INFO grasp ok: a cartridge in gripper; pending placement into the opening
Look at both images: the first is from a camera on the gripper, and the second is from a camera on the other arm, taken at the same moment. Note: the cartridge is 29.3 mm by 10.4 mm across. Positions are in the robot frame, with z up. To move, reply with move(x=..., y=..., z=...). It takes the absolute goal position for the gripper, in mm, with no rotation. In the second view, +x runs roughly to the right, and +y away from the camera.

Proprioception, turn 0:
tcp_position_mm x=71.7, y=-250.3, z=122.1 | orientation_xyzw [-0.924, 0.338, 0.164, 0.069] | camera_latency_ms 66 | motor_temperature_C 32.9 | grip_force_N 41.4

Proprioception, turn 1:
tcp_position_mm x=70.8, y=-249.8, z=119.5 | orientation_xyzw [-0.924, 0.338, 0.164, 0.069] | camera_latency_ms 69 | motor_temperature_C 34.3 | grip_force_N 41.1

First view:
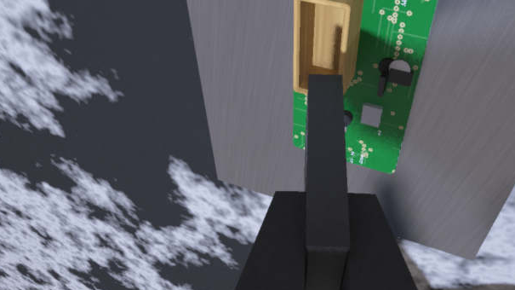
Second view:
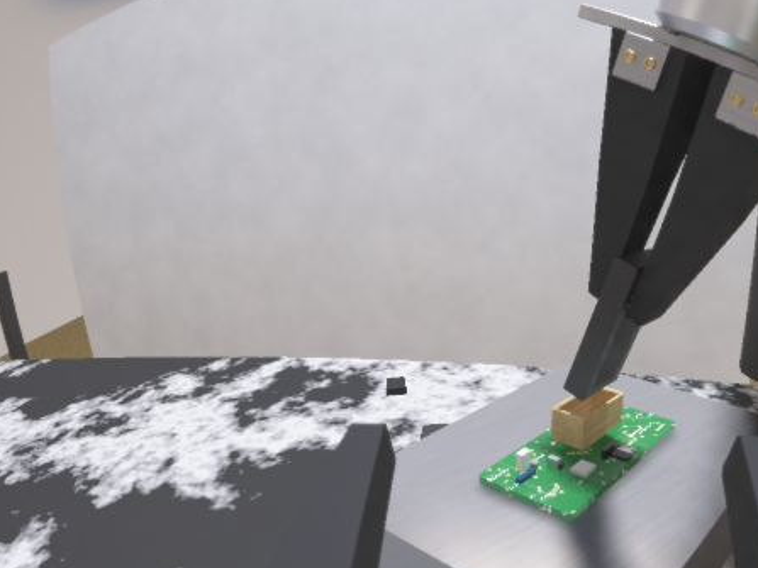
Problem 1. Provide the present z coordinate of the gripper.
119.5 mm
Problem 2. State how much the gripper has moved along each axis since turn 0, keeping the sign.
x=-0.9, y=0.5, z=-2.6
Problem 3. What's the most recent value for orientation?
[-0.924, 0.338, 0.164, 0.069]
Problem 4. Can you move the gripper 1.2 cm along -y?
move(x=70.8, y=-261.8, z=119.5)
